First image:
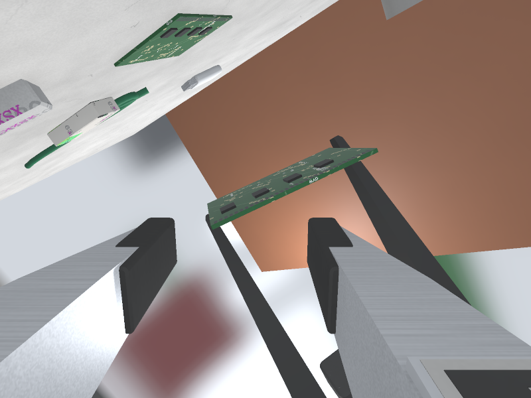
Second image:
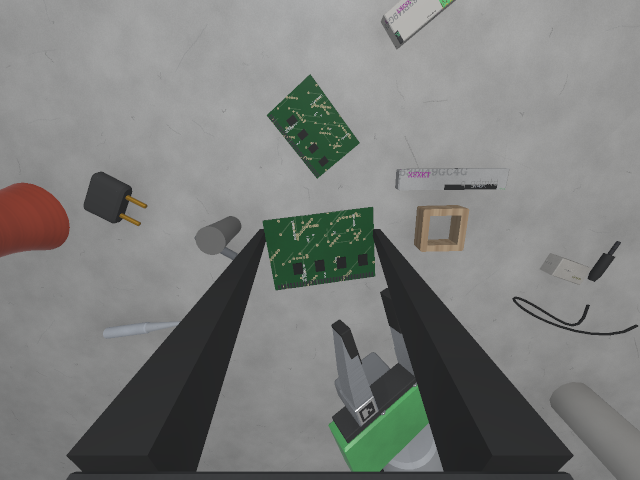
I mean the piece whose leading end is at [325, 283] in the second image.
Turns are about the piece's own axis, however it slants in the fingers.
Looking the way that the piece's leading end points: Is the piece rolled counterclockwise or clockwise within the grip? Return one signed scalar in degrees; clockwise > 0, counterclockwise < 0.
-6

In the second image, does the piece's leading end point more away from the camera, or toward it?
away

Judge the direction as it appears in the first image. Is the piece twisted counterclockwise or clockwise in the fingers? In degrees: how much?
6° clockwise
